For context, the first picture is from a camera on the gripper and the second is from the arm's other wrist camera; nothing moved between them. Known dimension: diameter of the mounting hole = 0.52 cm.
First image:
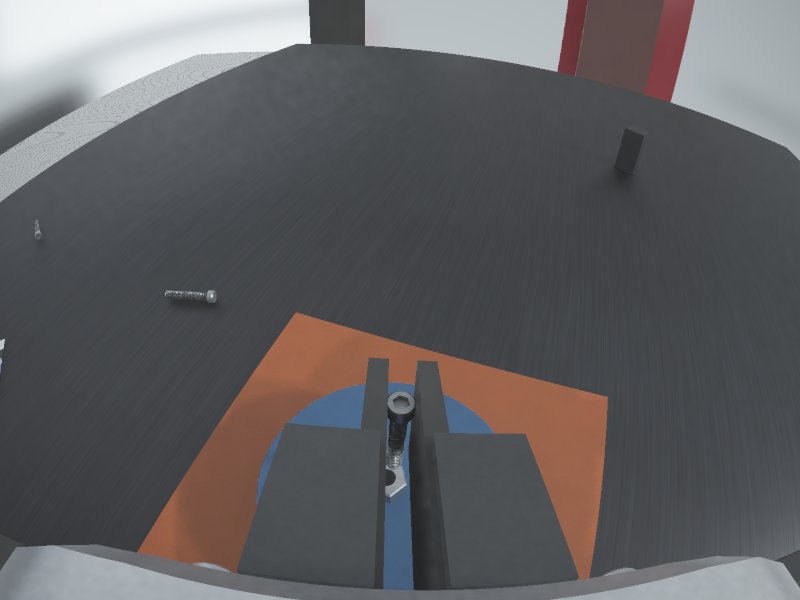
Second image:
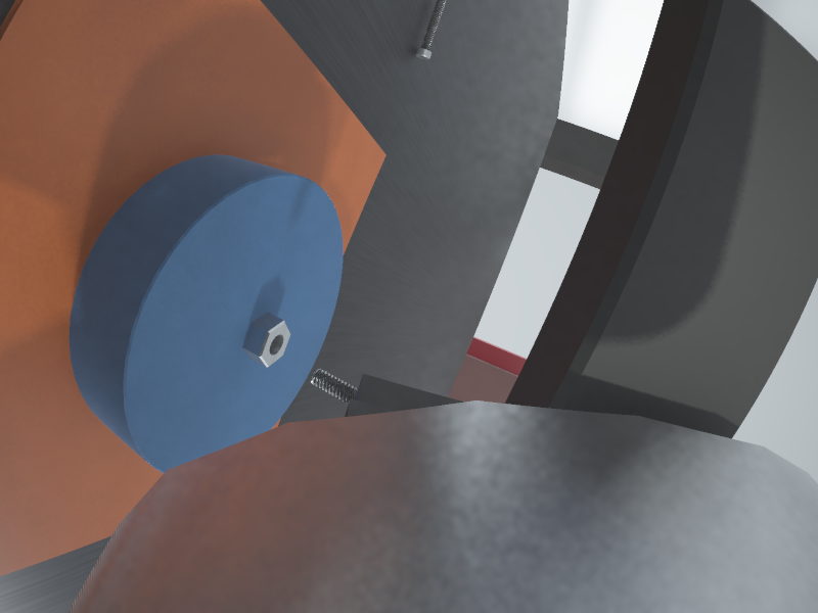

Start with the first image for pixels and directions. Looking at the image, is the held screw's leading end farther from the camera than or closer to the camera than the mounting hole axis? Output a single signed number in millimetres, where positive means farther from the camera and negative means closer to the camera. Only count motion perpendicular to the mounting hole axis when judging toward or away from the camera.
-1.2
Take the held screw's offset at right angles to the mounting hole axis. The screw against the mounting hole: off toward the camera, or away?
toward the camera
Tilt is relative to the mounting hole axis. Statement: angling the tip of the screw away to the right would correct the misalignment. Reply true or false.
true
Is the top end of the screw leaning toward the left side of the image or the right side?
Right side
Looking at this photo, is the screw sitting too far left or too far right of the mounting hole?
It's sitting too far right.
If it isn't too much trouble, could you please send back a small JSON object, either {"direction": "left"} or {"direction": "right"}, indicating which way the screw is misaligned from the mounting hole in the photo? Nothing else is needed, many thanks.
{"direction": "right"}
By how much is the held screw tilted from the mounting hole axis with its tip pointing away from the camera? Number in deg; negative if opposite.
0.0
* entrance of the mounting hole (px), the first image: [386, 477]
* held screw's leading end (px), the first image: [393, 463]
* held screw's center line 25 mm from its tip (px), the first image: [400, 410]
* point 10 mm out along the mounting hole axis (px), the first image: [386, 462]
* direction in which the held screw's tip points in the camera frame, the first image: [-0.07, 0.72, 0.69]
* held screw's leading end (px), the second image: [315, 375]
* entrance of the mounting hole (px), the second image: [276, 344]
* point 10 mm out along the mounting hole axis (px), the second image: [312, 363]
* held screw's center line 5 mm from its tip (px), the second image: [334, 386]
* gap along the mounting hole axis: 11.9 mm
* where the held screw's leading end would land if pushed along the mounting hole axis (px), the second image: [272, 353]
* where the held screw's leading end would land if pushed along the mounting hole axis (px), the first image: [393, 481]
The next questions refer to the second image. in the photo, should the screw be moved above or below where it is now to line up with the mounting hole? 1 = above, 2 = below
1
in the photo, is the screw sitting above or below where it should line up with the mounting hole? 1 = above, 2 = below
2
